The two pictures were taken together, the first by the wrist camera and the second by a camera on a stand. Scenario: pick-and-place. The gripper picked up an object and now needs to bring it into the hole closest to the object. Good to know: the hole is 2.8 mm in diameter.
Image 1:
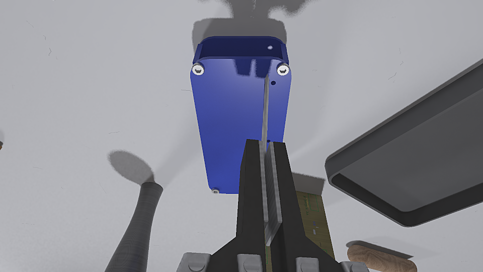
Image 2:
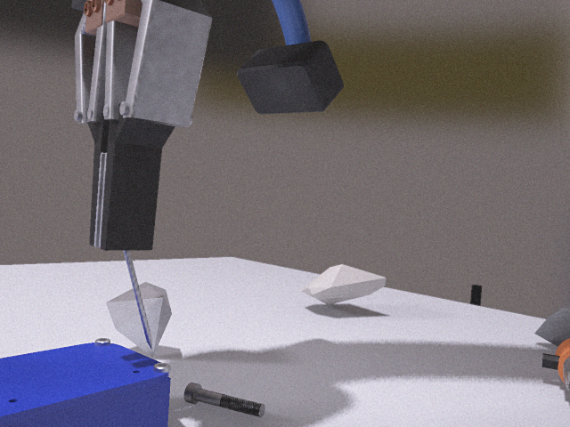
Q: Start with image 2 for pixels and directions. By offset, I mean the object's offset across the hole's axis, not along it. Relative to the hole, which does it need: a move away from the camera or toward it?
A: toward
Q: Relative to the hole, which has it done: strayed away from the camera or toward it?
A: away
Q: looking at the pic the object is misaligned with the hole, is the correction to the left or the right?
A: to the left
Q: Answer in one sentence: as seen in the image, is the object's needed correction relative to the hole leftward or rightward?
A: Its needed correction is leftward.
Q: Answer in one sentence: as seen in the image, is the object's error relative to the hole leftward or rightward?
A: Its error is rightward.
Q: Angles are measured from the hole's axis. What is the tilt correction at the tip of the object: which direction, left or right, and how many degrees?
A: Left, 16.4°
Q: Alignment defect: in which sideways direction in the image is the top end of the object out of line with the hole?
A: Left
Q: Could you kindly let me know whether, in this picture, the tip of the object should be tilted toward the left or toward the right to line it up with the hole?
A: The tip should be tilted toward the left.
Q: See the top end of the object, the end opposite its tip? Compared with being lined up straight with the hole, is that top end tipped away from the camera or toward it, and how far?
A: Toward the camera, 7.6 degrees.
